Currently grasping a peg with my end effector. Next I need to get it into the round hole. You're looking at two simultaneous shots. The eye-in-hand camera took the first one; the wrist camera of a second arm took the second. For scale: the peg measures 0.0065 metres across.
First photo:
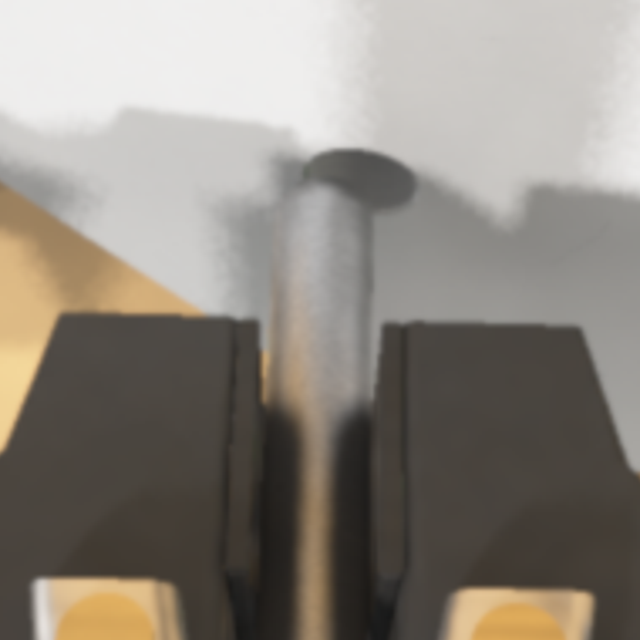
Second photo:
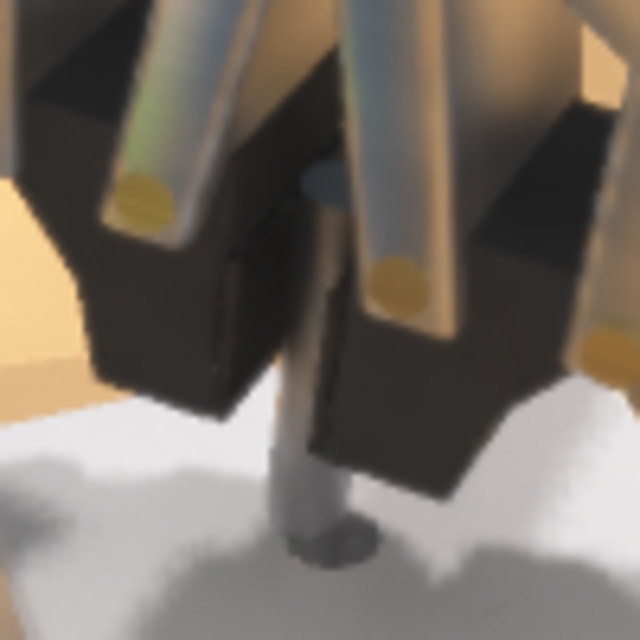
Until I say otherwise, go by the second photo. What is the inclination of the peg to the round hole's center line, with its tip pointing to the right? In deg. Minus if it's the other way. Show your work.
Tip at [302, 532]
30 mm back along its center line: [343, 210]
If it were straight, that would be at [279, 203]
The difference has a component of 63.6 px to the right
At about 13.95 px/mm, that's 63.6 / 13.95 = 4.6 mm
Its back end leans asin(4.6 / 30) = 9° that way, so its tip points to the left
Answer: -9
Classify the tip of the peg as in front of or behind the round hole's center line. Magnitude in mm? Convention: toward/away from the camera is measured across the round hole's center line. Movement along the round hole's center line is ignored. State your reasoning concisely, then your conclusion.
The second photo: tip at [302, 532], round hole at [334, 537]
The first photo: tip at [324, 185], round hole at [361, 183]
Let g be the gap along the axis, d the offset away from the second photo's camera, and s the offset to the right in the second photo
s ≈ -2.4 mm
In the second photo it looks 0.5 mm out along the axis: 0.79 g + 0.62 d = 0.5
In the first photo it looks 0.6 mm out along the axis: 0.85 g - 0.46 d - 0.26 s = 0.6
Solving: g = 0.2 mm, d = 0.5 mm
Answer: behind, 0.5 mm
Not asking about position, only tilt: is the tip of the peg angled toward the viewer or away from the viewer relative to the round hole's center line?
away
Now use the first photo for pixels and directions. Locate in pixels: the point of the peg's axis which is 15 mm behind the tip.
[319, 390]
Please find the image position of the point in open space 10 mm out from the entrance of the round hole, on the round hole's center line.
[335, 317]
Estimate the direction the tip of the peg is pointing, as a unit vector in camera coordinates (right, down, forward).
[0.02, -0.91, 0.42]
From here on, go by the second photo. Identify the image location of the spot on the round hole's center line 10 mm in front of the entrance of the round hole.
[327, 433]
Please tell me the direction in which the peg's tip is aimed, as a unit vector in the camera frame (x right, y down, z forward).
[-0.10, 0.77, 0.63]
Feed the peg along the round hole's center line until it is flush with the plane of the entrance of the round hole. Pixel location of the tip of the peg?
[302, 535]
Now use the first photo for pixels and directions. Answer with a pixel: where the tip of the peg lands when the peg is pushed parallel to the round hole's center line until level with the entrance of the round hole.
[325, 182]
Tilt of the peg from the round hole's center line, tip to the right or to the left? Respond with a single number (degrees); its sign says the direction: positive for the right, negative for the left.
-8
